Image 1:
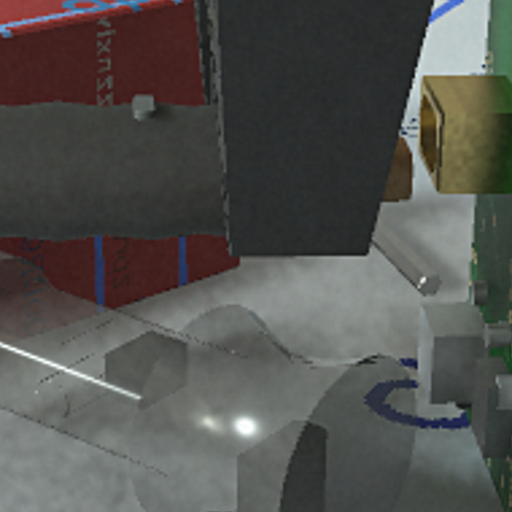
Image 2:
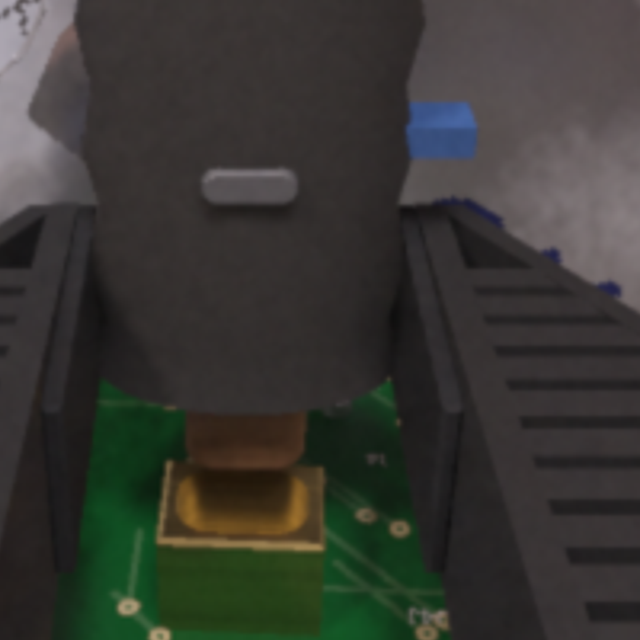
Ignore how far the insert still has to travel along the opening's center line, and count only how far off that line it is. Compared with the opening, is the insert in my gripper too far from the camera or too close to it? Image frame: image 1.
It's too far from the camera.
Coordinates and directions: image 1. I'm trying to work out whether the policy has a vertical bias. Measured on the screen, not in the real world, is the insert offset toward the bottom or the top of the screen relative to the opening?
Bottom
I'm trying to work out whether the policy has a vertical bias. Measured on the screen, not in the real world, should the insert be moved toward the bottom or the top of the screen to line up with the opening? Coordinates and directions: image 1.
Top
